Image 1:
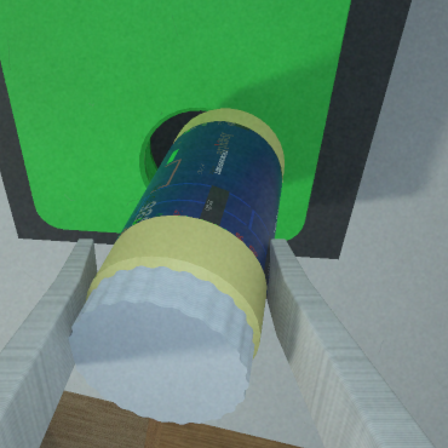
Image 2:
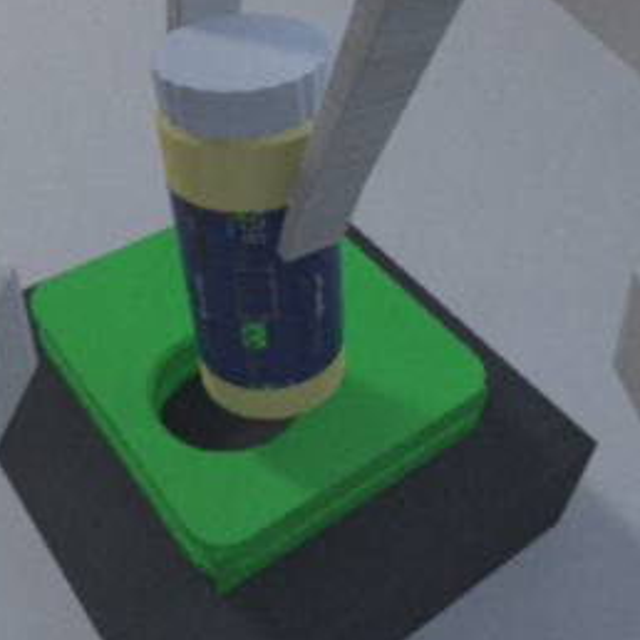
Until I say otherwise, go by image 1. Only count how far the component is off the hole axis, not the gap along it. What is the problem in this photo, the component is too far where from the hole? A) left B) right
B
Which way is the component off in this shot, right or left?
It's off to the right.
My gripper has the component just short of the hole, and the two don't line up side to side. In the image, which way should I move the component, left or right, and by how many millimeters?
Left, 12 mm
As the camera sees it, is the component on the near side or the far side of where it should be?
the near side
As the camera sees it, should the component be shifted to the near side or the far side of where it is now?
the far side
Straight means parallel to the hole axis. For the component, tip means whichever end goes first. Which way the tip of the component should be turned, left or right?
It should be turned to the left.
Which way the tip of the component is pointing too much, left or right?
It points too much to the right.
